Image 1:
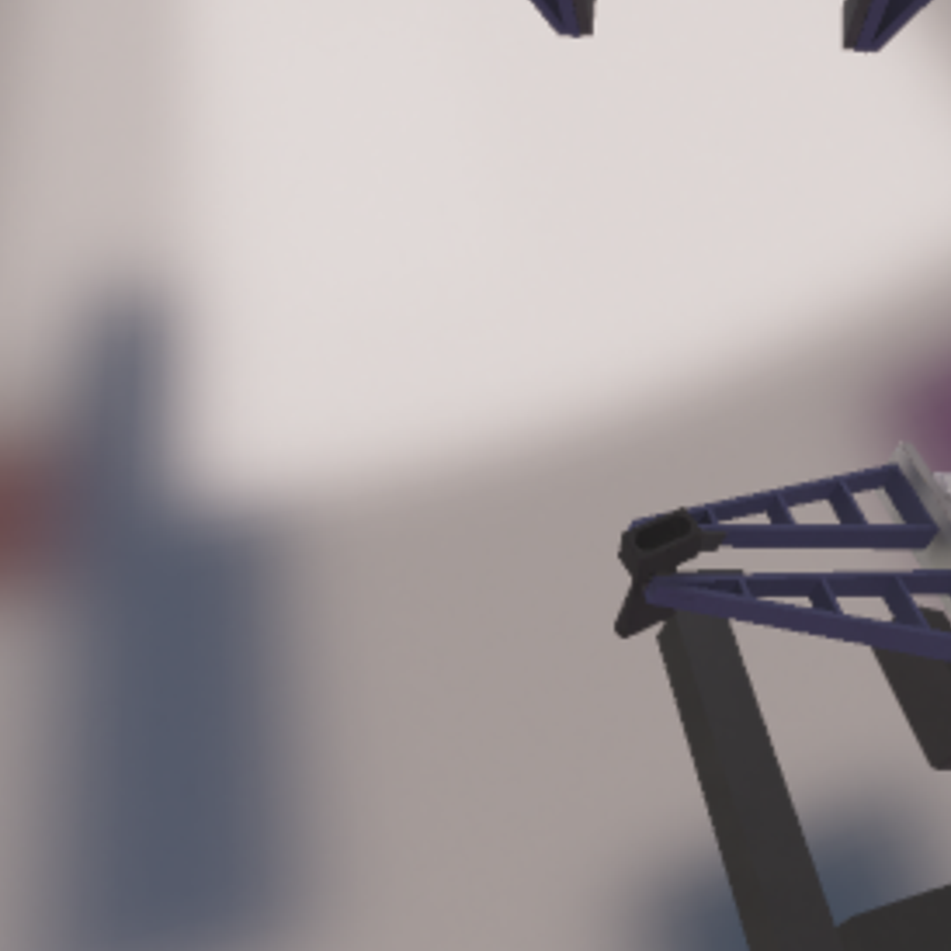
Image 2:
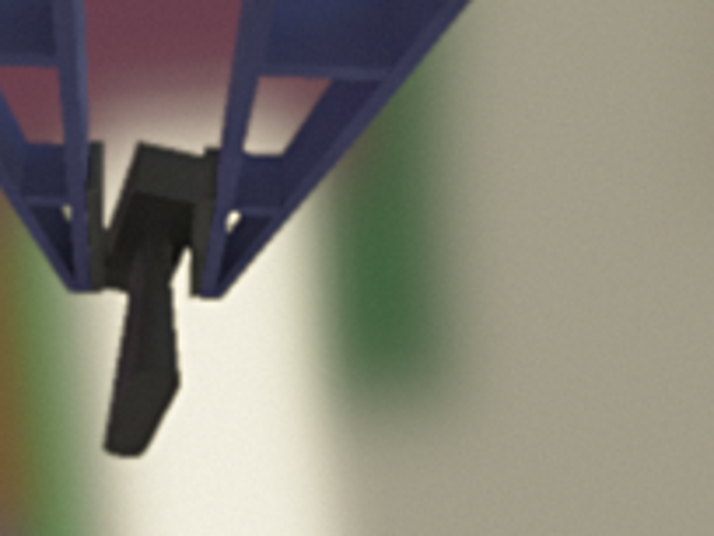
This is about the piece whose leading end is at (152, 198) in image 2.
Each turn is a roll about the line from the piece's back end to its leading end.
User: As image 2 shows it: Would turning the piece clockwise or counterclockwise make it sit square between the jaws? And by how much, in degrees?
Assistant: 13.0° counterclockwise
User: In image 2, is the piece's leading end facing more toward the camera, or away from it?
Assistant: Away
